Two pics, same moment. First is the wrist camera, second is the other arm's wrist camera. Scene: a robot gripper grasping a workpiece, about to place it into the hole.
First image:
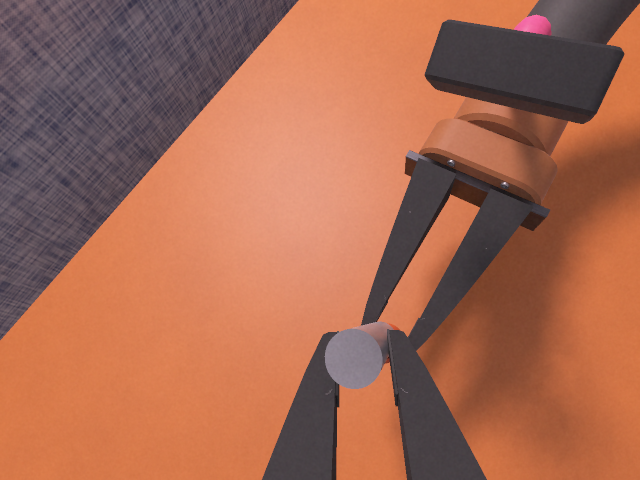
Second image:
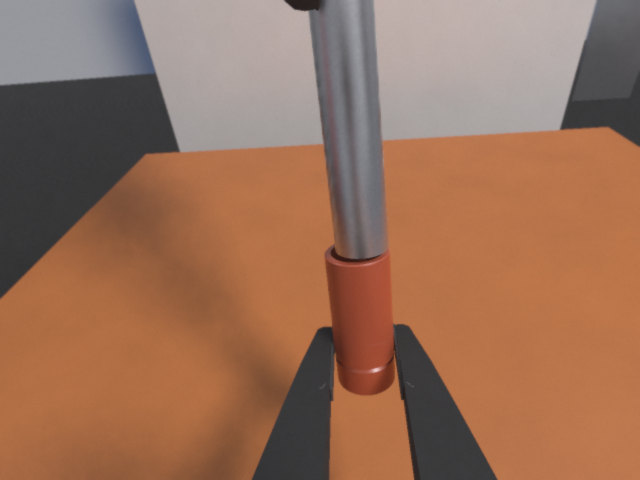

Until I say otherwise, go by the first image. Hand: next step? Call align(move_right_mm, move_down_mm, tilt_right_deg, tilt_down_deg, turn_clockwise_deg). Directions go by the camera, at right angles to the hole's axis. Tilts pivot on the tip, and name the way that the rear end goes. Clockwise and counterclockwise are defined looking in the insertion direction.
align(0.2, 3.0, 0, -1, 0)
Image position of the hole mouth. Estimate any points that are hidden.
(381, 343)
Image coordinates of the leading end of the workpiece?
(380, 337)
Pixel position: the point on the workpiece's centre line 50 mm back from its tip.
(370, 345)
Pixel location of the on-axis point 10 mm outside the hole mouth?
(379, 344)
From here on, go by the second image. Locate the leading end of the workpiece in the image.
(361, 247)
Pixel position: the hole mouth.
(356, 250)
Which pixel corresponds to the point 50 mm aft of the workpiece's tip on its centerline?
(346, 66)
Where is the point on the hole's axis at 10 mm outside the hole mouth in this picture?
(354, 220)
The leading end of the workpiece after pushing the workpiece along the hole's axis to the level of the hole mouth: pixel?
(362, 253)
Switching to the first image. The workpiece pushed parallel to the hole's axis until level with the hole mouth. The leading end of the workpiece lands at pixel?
(380, 337)
